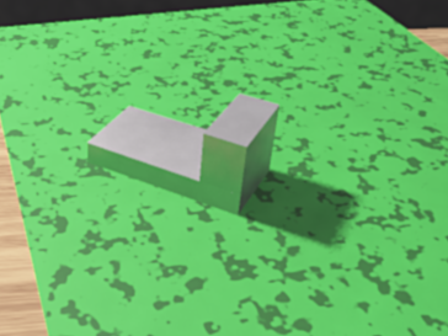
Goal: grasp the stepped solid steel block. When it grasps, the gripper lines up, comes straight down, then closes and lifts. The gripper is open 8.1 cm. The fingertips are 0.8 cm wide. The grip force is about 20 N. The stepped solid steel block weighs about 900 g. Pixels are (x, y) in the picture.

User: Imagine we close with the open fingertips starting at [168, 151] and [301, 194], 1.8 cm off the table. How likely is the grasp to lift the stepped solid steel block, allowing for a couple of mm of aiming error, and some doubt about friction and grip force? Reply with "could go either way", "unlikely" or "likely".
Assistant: likely
